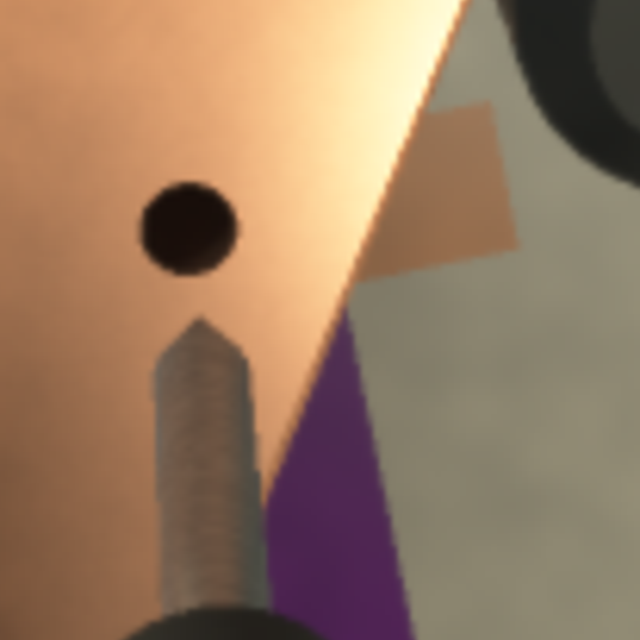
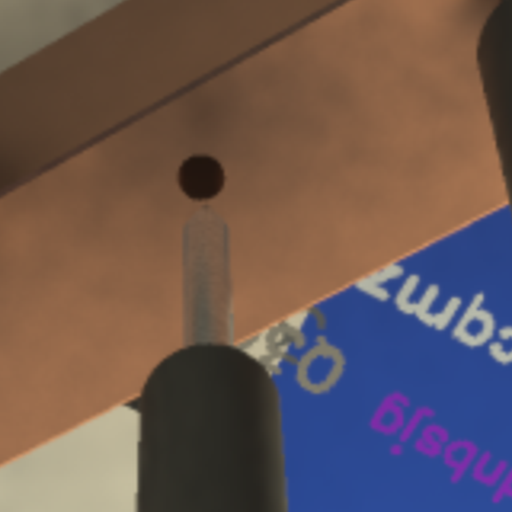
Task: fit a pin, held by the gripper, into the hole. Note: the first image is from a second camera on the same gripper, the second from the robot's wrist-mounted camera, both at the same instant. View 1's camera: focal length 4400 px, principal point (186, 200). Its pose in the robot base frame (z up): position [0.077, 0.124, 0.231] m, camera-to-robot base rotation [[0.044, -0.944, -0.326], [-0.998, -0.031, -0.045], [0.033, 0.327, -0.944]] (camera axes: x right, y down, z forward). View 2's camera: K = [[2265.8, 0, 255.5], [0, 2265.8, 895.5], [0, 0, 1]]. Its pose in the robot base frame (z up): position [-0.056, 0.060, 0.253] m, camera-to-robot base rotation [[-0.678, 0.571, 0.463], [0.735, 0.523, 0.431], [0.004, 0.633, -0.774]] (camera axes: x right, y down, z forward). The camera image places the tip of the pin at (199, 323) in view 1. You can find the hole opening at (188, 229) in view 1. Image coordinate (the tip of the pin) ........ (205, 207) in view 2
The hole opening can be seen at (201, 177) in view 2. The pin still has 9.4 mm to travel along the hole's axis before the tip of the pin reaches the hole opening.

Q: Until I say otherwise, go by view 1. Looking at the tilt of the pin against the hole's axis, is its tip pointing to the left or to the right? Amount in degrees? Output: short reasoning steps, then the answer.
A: Tip at (199, 323)
20 mm back along its center line: (209, 508)
If it were straight, that would be at (216, 501)
The difference has a component of 7.6 px to the left
At about 24.89 px/mm, that's 7.6 / 24.89 = 0.3 mm
Its back end leans asin(0.3 / 20) = 1° that way, so its tip points to the right
Answer: right, 1°

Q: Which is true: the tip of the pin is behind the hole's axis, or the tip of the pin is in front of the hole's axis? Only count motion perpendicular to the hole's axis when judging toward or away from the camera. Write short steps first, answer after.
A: View 1: tip at (199, 323), hole at (188, 229)
View 2: tip at (205, 207), hole at (201, 177)
Let g be the gap along the axis, d the offset away from view 1's camera, and s the offset to the right in view 1
s ≈ 0.0 mm
In view 1 it looks 4.2 mm out along the axis: 0.33 g + 0.94 d = 4.2
In view 2 it looks 2.6 mm out along the axis: 0.37 g - 0.79 d - 0.49 s = 2.6
Solving: g = 9.5 mm, d = 1.1 mm
Answer: behind
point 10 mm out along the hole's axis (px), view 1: (196, 305)
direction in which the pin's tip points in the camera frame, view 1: [-0.02, -0.34, 0.94]
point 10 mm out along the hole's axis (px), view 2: (199, 219)
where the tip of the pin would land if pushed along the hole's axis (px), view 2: (207, 168)
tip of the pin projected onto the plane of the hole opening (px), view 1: (191, 251)
